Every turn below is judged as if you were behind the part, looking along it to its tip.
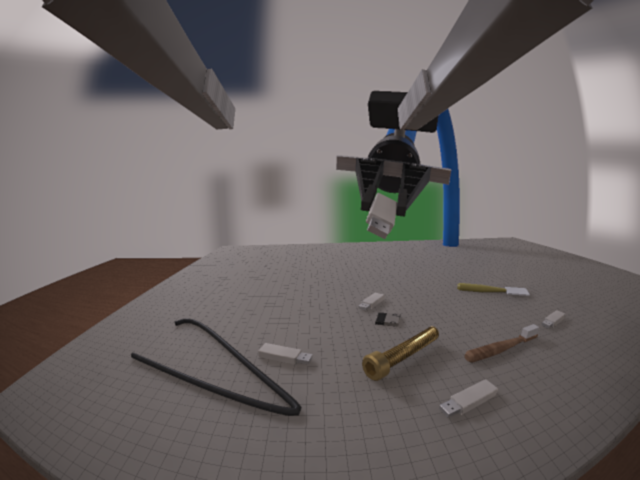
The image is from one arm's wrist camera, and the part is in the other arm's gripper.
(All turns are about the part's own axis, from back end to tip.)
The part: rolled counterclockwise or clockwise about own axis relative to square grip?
Counterclockwise
